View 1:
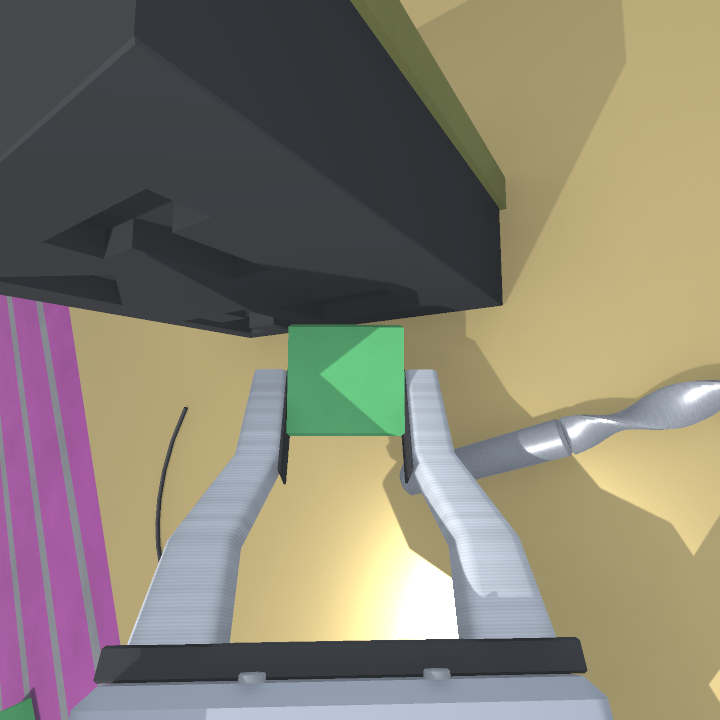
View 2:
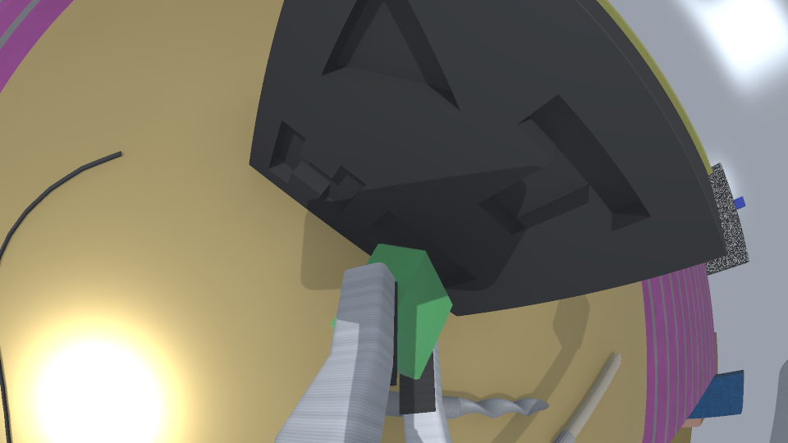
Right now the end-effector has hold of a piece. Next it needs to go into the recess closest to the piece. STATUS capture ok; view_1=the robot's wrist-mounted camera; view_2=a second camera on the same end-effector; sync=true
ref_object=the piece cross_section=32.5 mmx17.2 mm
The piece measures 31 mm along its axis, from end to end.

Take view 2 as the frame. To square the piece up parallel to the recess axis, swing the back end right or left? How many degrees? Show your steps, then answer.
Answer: Leading end at (419, 274)
10 mm back along its center line: (406, 299)
If it were straight, that would be at (406, 299)
The difference has a component of 0.0 px right
At about 3.07 px/mm, that's 0.0 / 3.07 = 0.0 mm
Its back end leans asin(0.0 / 10) = 0° that way
Final answer: 0°

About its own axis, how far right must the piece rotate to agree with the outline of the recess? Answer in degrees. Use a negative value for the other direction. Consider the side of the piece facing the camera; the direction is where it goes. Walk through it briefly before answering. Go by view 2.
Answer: Across its leading end, its midline runs from (400, 270) to (439, 278)
Matched to the recess, that would run from (408, 278) to (431, 270)
So it's rolled about 35° right
Final answer: -35

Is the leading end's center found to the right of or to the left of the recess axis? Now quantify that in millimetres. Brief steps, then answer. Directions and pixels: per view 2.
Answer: Leading end at (419, 274), recess at (417, 255)
Gap along the axis ≈ 8.0 mm
Pushed straight in, it lands at (428, 256)
Its miss has a component of 10.1 px right
Scale that way ≈ 2.81 px/mm
Offset = 10.1 / 2.81 = 3.6 mm
Final answer: 3.6 mm right

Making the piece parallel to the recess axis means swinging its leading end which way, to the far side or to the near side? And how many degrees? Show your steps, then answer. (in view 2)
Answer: Leading end at (419, 274)
10 mm back along its center line: (406, 299)
If it were straight, that would be at (406, 299)
The difference has a component of 0.0 px to the near side
At about 1.03 px/mm, that's 0.0 / 1.03 = 0.0 mm
Its back end leans asin(0.0 / 10) = 0° that way
Final answer: 0°

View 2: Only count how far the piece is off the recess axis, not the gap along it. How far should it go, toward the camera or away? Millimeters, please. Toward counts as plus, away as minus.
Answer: -3.4 mm

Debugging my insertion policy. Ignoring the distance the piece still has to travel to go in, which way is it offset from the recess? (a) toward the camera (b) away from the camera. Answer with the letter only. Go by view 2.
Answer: a

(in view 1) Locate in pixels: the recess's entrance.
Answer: (349, 307)

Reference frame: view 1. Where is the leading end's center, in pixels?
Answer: (346, 329)

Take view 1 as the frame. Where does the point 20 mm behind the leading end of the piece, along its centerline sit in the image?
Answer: (346, 395)

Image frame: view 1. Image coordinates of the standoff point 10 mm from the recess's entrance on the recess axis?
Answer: (349, 338)

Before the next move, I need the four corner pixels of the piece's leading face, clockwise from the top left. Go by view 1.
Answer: (291, 324), (400, 325), (394, 334), (298, 333)

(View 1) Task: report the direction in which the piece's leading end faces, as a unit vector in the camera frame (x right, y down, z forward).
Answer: [0.00, -0.99, 0.11]

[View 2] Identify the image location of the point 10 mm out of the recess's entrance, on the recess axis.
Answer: (405, 278)

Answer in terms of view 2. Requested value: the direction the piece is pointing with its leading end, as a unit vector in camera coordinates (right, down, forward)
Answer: [0.43, -0.74, 0.51]

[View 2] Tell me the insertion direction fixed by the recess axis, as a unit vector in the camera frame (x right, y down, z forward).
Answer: [0.43, -0.74, 0.51]

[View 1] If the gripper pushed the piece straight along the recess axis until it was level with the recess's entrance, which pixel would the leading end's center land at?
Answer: (346, 303)

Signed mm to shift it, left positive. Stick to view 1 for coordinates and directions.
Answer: -0.9 mm

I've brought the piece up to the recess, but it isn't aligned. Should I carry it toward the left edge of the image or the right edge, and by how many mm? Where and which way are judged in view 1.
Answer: The right edge, 0.9 mm
